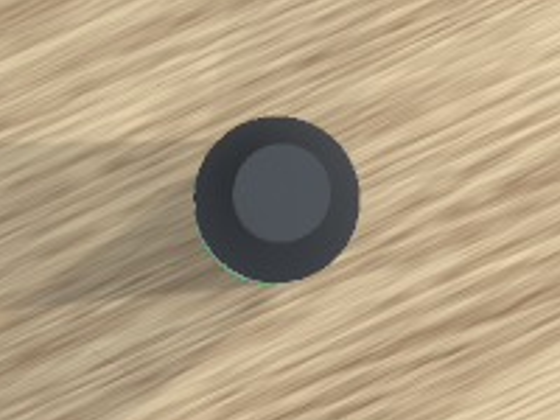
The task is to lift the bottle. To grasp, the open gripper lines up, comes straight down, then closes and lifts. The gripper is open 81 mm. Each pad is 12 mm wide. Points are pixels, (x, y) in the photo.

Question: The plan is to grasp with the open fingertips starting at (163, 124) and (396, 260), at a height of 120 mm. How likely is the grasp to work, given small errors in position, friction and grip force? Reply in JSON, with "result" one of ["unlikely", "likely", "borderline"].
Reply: {"result": "likely"}
